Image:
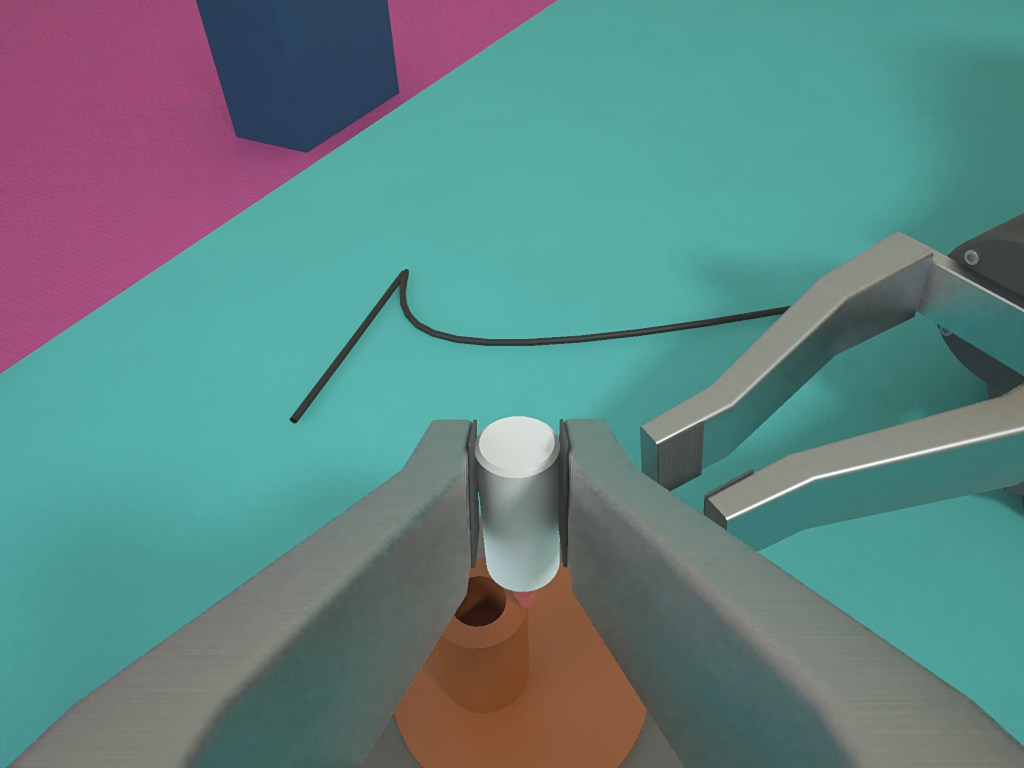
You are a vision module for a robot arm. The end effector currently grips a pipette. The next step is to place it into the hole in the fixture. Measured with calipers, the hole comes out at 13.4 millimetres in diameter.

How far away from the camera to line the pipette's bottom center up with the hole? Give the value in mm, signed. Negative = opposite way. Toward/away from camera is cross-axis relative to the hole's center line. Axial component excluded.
2
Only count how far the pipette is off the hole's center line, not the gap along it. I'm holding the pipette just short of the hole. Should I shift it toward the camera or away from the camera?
I should shift it away from the camera.
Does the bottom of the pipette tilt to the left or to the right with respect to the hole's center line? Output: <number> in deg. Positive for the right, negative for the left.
1
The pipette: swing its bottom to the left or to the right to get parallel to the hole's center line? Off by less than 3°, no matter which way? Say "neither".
neither
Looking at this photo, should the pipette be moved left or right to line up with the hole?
It should be moved left.
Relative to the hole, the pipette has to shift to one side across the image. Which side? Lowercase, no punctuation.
left
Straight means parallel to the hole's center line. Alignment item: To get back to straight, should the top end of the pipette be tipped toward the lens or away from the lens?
The top end should be tipped 3° toward the lens.
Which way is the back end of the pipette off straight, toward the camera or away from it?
Away from the camera, by 3°.
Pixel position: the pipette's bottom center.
(525,604)
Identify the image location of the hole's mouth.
(478,600)
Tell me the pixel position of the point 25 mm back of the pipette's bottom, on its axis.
(521,539)
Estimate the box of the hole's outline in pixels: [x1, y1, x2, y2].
[450, 576, 506, 626]
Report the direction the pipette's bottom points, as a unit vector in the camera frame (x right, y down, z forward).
[0.04, 0.76, 0.65]
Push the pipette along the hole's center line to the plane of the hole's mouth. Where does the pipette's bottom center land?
(525,604)
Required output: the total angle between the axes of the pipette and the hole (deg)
3°
